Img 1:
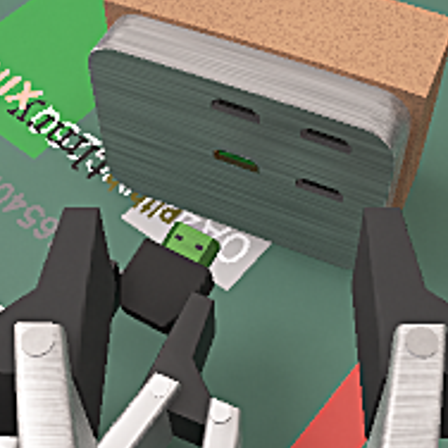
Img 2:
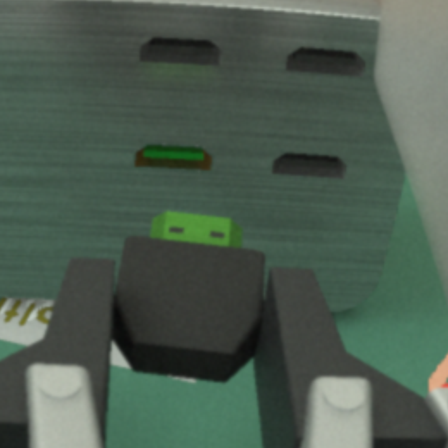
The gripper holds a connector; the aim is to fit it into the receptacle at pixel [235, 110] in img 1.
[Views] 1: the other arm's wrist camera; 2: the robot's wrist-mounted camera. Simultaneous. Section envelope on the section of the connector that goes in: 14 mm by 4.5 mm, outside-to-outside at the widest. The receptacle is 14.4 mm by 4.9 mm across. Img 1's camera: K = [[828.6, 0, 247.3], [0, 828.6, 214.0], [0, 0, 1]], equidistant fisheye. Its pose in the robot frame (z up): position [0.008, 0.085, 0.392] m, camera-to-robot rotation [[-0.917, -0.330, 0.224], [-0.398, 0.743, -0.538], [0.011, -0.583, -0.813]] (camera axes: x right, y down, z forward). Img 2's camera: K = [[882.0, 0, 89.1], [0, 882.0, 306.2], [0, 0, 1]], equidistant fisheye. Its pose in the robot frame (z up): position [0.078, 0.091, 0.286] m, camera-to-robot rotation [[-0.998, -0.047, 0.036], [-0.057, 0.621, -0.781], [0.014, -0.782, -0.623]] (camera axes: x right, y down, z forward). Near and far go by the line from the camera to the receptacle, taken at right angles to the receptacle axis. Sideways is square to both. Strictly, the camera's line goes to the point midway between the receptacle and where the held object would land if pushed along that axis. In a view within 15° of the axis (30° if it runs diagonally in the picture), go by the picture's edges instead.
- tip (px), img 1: (198,233)
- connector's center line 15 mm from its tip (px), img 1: (168,279)
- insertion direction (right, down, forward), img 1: [0.40, -0.74, 0.54]
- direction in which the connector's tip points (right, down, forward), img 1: [0.49, -0.79, 0.37]
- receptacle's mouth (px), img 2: (181,51)
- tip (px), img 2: (197,224)
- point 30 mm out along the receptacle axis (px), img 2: (187,127)
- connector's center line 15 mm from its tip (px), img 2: (189,294)
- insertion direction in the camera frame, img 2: [0.06, -0.62, 0.78]
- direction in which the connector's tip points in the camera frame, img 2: [0.16, -0.73, 0.66]
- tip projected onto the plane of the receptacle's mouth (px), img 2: (190,135)
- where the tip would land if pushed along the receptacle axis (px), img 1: (244,152)

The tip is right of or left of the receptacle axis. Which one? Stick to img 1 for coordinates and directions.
right

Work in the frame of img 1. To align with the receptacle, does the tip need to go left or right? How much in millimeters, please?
8 mm left

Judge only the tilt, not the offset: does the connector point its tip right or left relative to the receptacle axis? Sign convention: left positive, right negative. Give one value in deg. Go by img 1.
-2

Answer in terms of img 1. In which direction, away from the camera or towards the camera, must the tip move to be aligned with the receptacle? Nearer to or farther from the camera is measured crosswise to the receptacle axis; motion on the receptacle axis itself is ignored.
towards

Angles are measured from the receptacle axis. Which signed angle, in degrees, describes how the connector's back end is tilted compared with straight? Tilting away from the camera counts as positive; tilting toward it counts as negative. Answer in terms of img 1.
+11°

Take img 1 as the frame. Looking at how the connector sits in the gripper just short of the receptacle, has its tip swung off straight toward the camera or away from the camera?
Its tip has swung 11° toward the camera.

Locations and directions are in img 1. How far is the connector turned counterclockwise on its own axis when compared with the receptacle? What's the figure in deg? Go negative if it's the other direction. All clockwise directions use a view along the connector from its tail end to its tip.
0

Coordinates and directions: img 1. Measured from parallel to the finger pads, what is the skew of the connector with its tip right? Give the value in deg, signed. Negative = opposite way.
6

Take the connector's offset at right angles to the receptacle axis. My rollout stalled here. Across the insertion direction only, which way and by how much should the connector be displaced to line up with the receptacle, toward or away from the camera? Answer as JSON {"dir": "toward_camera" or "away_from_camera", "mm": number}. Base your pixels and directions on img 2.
{"dir": "toward_camera", "mm": 17}
